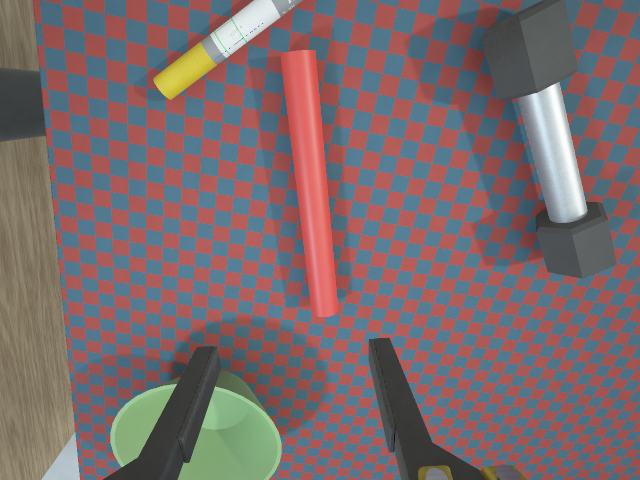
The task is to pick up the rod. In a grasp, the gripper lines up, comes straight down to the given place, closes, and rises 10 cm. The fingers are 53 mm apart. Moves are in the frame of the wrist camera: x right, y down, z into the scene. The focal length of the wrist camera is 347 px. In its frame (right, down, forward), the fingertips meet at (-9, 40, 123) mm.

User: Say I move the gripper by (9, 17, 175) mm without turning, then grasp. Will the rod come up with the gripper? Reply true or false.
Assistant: true
